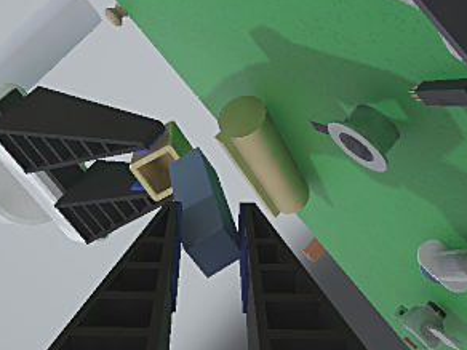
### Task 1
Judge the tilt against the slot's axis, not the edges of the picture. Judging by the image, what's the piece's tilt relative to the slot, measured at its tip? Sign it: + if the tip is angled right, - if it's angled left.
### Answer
-8°
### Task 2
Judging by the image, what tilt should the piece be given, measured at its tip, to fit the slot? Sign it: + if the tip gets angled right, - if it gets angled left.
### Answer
8°
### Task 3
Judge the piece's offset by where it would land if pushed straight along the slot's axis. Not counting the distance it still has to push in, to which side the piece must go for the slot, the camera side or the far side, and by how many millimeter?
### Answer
To the far side, 9.4 mm.
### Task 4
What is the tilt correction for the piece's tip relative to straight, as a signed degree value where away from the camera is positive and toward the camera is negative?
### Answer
-4°
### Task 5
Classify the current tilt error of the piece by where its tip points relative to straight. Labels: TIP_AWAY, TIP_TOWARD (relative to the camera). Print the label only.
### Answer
TIP_AWAY
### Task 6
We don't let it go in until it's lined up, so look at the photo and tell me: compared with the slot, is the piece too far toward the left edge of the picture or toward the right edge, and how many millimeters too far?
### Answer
Toward the right edge, 12.1 mm
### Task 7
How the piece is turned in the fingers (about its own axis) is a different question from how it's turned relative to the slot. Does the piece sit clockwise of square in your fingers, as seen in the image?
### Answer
No
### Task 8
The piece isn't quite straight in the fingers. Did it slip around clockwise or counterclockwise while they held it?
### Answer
It slipped around counterclockwise, 32 degrees.
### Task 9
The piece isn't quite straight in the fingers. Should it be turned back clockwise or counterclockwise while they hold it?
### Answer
It should be turned back clockwise, 32 degrees.
